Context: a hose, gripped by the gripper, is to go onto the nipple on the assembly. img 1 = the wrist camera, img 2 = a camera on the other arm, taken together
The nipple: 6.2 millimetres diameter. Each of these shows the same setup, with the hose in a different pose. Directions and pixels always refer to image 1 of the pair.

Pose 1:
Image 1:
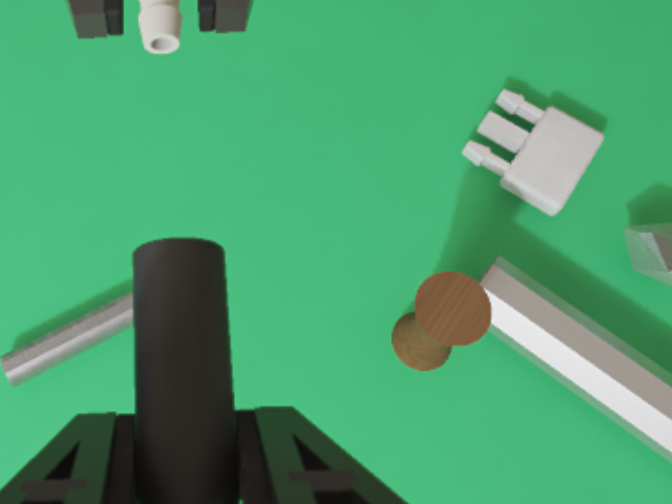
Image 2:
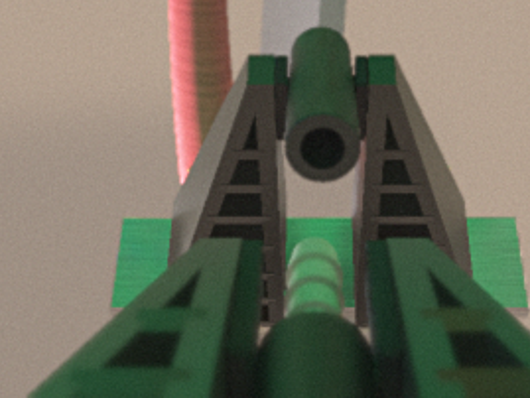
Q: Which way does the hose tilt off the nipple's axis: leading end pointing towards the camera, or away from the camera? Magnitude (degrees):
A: 2.5° towards
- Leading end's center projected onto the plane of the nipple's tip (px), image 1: [170, 43]
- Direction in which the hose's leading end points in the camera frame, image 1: [-0.03, -0.90, 0.44]

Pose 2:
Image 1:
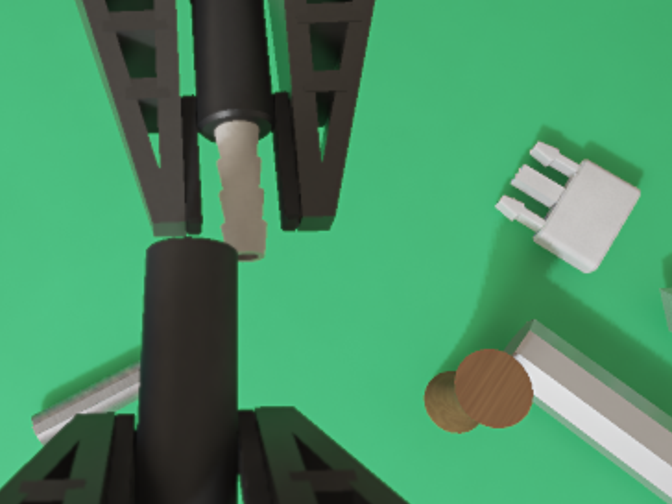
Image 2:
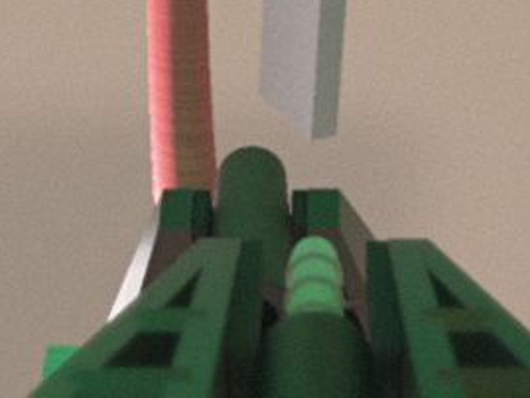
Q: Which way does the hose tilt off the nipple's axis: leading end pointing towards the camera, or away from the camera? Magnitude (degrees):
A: 0.7° away
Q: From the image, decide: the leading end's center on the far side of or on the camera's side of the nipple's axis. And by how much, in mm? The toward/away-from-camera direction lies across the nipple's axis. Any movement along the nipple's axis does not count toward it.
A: 9.8 mm to the camera's side
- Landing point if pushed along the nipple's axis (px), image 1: [191, 236]
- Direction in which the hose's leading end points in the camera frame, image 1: [0.04, -0.89, 0.45]

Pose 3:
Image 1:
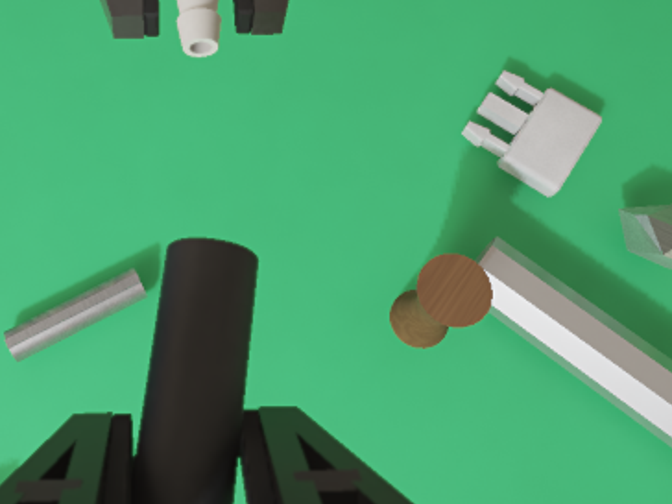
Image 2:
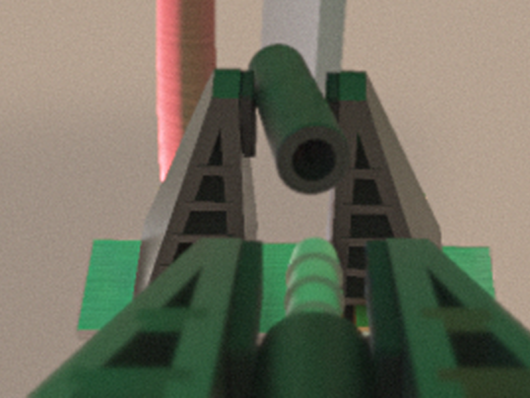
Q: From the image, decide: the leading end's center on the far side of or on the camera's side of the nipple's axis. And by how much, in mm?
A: 1.6 mm to the camera's side
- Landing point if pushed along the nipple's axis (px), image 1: [200, 41]
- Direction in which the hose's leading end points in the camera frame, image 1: [0.15, -0.89, 0.43]

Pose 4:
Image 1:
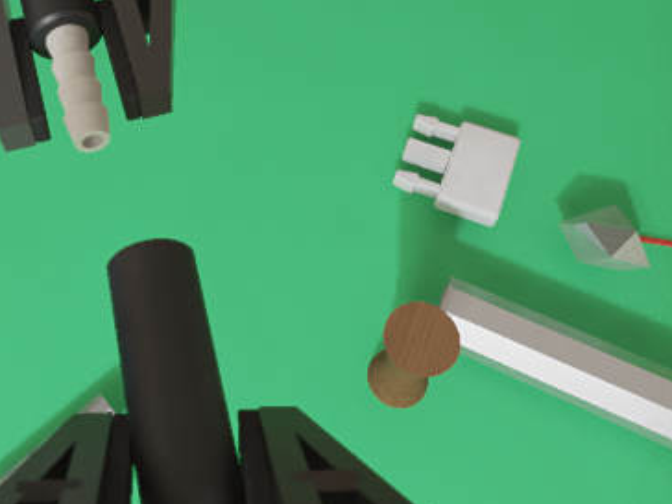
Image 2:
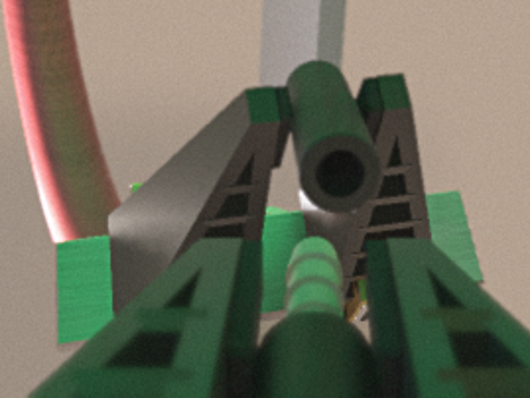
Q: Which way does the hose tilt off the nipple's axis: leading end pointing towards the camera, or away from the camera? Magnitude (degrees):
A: 4.0° away
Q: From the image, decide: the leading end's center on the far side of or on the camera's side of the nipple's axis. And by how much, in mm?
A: 1.6 mm to the far side
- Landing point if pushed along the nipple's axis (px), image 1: [118, 141]
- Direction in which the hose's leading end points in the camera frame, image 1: [-0.17, -0.78, 0.61]

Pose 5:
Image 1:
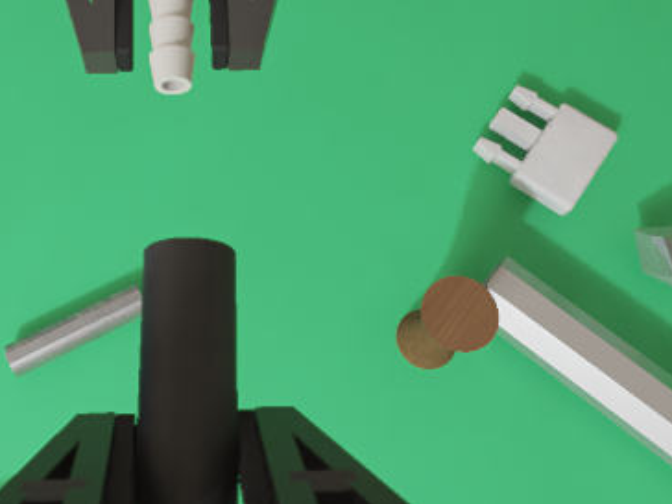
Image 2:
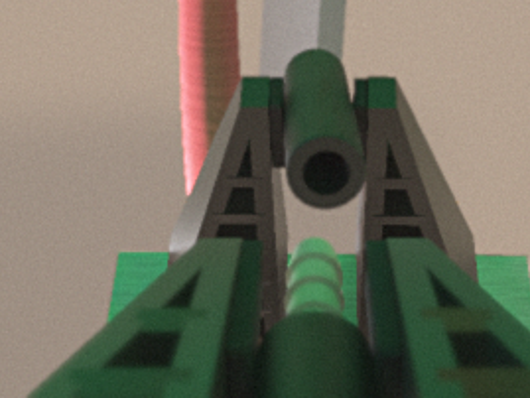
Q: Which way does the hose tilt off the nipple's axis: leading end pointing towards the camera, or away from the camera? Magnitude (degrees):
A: 0.2° towards
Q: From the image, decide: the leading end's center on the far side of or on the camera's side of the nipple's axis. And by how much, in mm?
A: 0.5 mm to the camera's side
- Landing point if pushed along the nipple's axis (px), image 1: [185, 83]
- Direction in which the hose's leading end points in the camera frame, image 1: [0.03, -0.90, 0.44]
